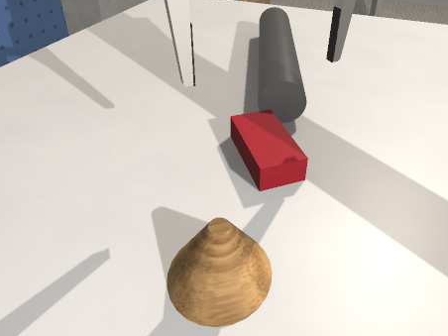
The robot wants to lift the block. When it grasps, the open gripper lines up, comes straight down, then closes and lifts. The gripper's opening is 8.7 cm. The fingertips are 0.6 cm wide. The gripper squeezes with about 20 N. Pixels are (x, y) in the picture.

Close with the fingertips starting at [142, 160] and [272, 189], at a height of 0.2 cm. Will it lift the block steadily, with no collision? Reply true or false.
false
